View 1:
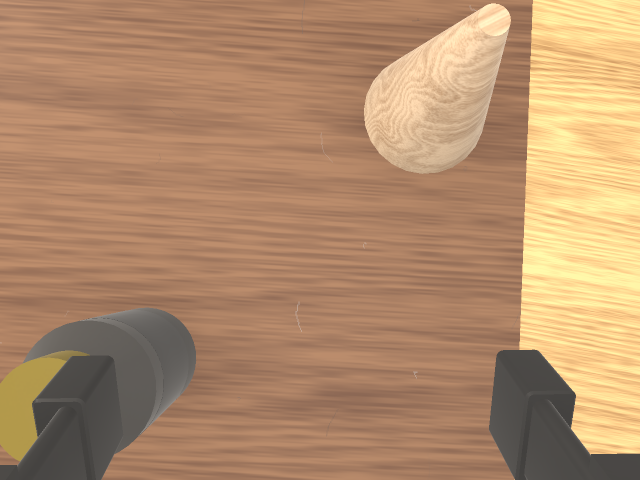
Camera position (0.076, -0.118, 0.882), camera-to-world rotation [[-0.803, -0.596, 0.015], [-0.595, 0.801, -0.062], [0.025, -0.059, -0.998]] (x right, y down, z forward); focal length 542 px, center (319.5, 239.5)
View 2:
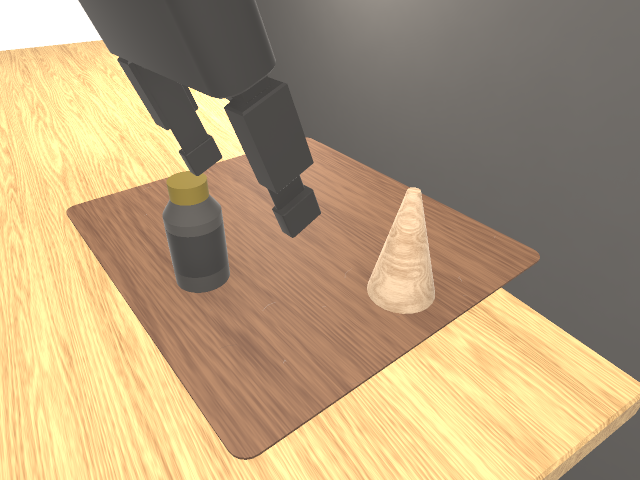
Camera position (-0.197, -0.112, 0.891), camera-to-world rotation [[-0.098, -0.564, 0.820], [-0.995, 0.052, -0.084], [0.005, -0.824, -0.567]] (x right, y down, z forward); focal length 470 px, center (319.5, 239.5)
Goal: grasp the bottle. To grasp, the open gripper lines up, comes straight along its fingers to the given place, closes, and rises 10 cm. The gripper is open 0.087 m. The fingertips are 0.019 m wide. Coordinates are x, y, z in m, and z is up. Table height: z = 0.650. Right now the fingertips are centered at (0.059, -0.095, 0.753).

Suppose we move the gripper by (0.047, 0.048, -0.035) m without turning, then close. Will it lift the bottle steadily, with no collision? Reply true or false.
true

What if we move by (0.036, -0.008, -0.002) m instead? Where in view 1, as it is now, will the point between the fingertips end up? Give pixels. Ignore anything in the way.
(206, 273)

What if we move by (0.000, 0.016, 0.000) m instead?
(265, 452)

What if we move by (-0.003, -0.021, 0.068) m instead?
(444, 393)
